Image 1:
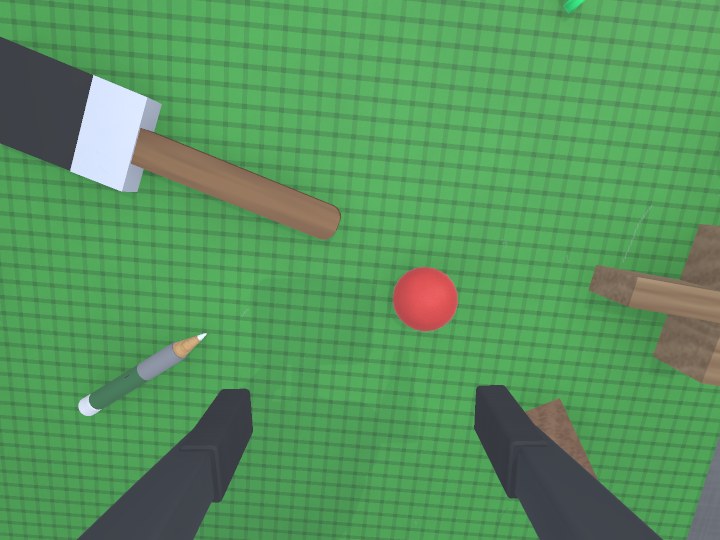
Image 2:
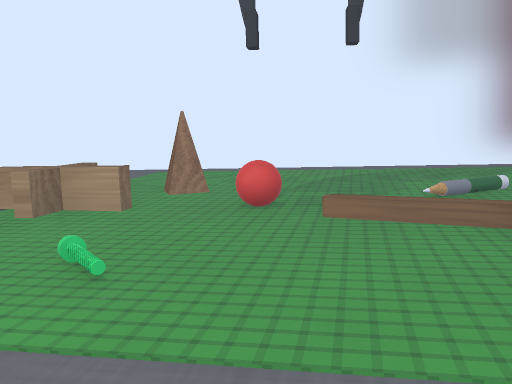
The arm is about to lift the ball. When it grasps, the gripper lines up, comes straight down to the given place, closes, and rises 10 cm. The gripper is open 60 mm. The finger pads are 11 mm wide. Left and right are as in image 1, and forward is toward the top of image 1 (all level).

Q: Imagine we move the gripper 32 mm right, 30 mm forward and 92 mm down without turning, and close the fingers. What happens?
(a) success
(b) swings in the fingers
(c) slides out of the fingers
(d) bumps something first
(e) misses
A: e

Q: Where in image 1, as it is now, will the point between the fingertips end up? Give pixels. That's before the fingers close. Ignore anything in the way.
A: (427, 249)

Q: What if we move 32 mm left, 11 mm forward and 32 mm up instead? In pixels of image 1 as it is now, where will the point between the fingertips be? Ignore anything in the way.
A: (184, 452)

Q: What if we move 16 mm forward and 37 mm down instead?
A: (362, 310)
